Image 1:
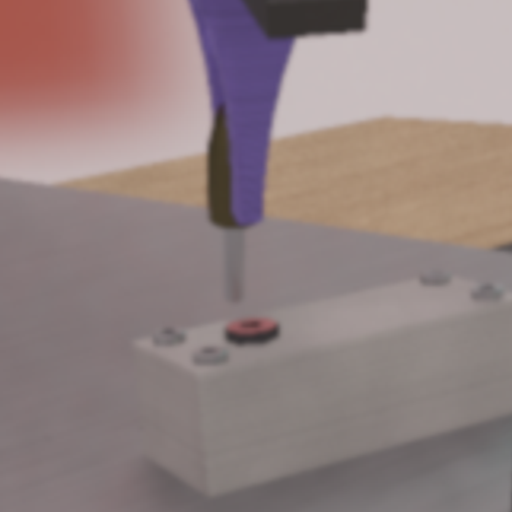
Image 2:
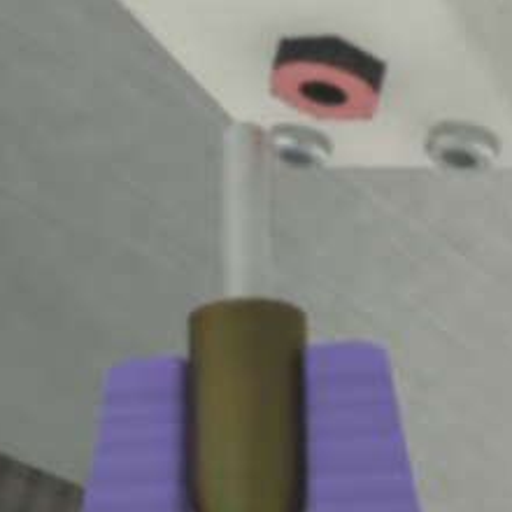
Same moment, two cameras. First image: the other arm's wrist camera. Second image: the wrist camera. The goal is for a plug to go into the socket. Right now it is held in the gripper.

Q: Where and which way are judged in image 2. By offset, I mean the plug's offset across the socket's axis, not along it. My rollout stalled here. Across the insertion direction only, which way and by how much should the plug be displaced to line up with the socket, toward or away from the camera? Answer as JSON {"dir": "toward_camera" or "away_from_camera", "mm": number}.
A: {"dir": "toward_camera", "mm": 3.5}
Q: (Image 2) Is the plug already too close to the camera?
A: No
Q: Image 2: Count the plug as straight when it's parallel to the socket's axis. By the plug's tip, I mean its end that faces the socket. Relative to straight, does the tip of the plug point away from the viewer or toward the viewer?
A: away
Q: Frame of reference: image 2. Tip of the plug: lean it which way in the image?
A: Right
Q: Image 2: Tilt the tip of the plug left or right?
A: Right
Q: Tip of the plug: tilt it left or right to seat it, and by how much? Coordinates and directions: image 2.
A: Right by 15°
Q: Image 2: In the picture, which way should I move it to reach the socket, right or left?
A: right
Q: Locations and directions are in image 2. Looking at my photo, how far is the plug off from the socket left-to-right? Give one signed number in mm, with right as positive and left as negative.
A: -5.8 mm
